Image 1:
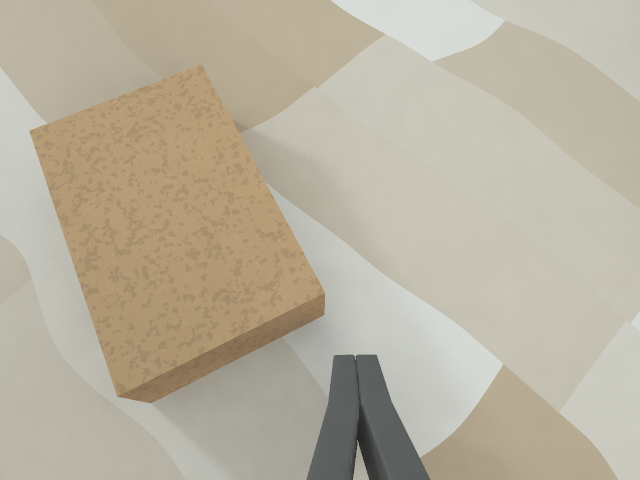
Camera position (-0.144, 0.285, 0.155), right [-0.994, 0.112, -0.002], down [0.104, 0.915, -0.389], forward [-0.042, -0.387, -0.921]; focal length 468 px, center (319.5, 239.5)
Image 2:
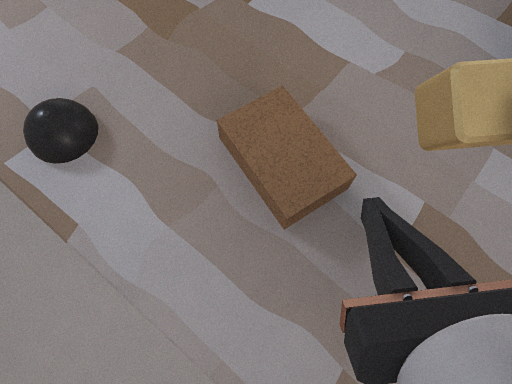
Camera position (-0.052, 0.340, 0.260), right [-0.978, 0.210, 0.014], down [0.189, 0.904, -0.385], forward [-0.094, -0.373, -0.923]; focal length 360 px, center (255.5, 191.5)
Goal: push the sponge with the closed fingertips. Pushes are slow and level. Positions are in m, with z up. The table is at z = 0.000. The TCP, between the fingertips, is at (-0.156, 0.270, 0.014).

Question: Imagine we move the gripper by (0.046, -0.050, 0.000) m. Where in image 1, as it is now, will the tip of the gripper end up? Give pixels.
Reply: (194, 236)

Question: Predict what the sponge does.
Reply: It slides along with almost no turn.

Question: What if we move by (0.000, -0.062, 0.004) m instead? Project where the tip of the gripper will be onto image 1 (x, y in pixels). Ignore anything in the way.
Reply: (329, 184)

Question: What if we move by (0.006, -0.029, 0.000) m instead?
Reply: (323, 284)
